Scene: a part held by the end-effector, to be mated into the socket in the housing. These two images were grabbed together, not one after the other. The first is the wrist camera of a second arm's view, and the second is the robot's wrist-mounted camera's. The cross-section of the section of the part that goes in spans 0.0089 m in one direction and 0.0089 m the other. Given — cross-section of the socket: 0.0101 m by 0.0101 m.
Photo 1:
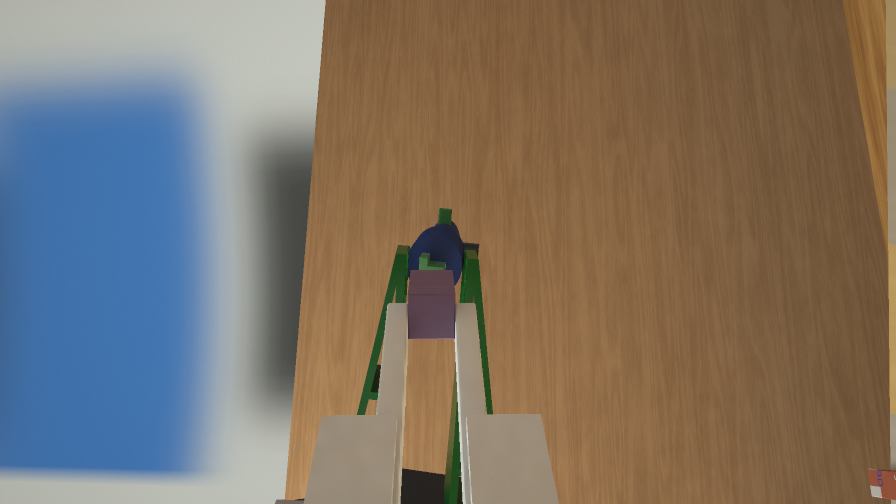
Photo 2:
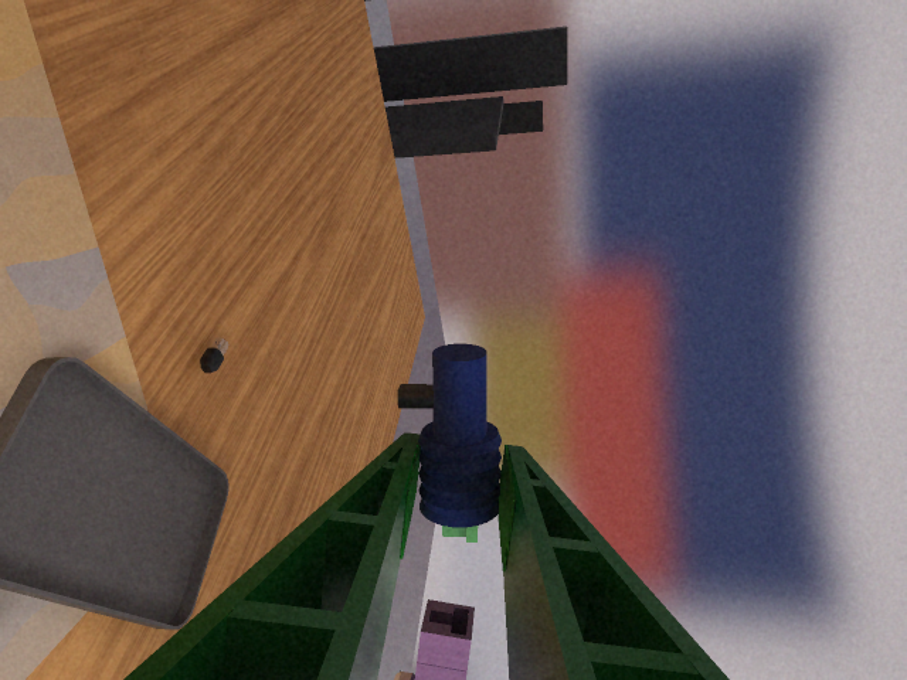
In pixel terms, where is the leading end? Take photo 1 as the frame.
(431, 270)

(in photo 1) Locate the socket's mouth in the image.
(431, 290)

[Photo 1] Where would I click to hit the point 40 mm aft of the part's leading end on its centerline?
(443, 246)

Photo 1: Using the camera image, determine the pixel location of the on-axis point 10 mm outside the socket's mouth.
(431, 281)

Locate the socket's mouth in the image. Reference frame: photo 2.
(448, 618)

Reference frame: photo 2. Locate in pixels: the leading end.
(460, 533)

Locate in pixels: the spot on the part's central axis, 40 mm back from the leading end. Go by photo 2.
(459, 380)

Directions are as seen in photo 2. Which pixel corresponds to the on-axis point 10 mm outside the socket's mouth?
(453, 585)

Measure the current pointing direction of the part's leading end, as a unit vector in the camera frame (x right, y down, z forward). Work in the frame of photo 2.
[0.00, 0.98, 0.19]

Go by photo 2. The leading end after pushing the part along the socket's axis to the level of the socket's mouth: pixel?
(449, 619)

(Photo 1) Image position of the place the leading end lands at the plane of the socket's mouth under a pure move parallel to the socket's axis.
(431, 290)

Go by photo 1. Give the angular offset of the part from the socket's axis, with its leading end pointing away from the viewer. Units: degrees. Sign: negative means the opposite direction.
0.0

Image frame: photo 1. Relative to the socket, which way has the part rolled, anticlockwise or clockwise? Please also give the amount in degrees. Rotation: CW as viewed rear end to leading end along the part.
Anticlockwise, 4.1°

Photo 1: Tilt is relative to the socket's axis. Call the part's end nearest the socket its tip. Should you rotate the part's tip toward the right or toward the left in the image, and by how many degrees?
Toward the right, 6.9°

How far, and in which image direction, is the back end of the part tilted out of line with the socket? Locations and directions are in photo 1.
6.9° to the right

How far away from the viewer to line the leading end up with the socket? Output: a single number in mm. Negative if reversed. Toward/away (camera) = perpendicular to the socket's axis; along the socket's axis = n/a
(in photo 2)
0.2

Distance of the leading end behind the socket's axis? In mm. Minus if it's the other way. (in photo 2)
-0.2
